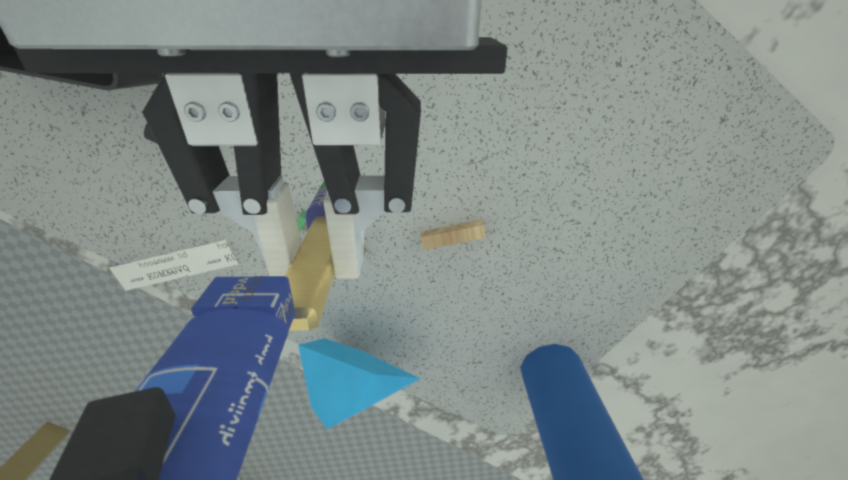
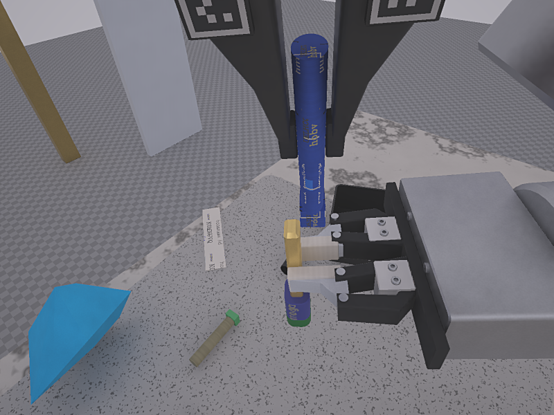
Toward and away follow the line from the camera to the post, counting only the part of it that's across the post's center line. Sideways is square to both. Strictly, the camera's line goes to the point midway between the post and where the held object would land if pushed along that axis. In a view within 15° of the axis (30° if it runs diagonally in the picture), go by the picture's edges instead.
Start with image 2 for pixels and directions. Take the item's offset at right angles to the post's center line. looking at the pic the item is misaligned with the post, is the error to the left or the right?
to the right
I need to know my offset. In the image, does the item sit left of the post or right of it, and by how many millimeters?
Right of it, 10.8 mm
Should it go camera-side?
Yes.
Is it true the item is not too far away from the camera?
No
